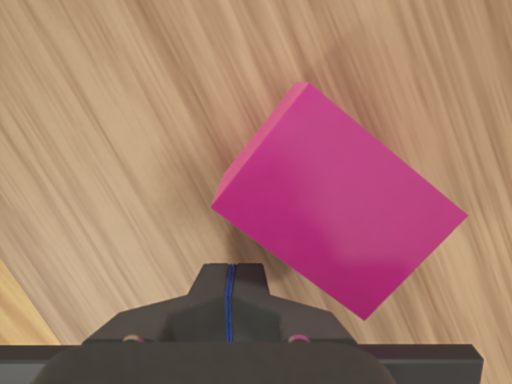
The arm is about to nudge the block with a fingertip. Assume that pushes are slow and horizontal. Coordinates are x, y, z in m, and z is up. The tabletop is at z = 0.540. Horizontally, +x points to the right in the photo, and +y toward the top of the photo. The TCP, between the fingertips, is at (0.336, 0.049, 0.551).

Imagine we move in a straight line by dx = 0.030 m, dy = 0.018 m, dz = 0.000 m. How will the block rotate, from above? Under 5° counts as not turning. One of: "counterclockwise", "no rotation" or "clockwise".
counterclockwise
